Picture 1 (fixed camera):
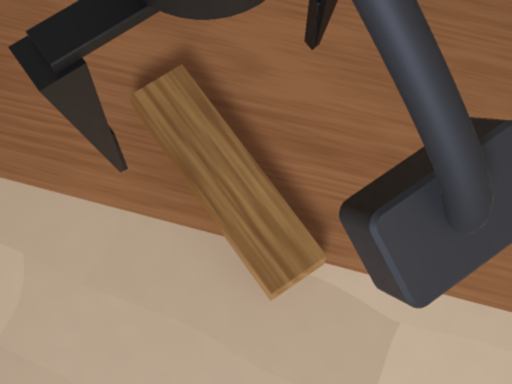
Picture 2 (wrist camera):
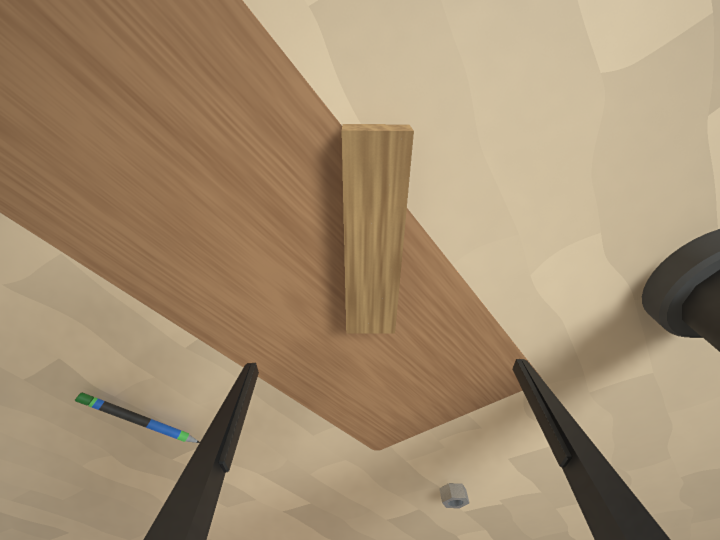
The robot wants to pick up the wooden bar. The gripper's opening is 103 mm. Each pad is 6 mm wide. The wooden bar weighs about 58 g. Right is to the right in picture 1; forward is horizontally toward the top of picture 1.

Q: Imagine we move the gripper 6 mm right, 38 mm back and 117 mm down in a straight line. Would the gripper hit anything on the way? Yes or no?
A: Yes
